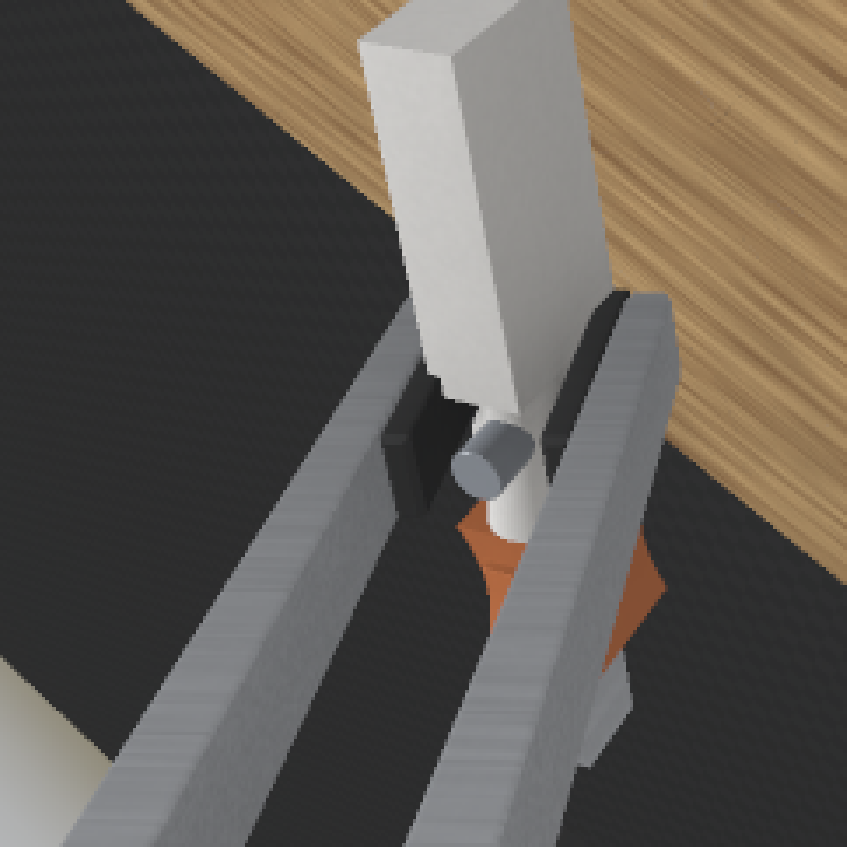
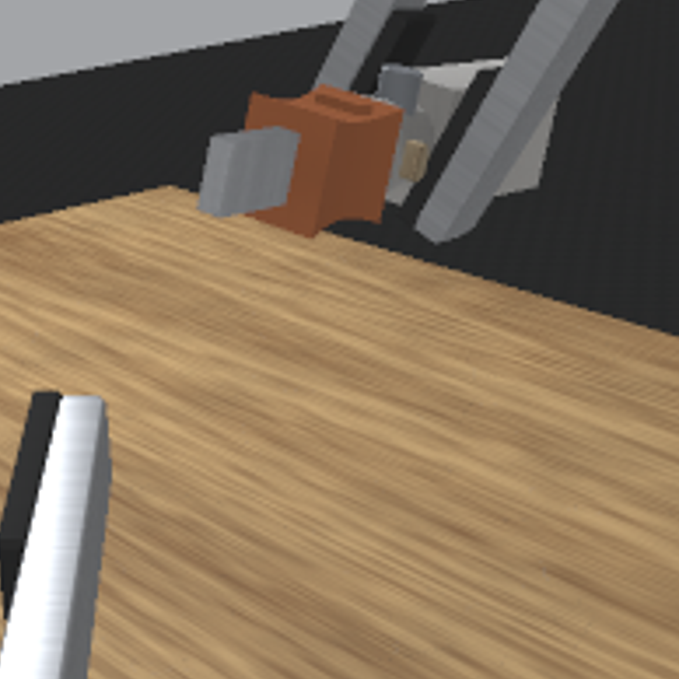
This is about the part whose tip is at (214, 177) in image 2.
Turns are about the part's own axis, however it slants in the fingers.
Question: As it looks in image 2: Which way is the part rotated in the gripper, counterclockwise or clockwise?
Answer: counterclockwise
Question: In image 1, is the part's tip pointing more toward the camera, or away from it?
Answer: away
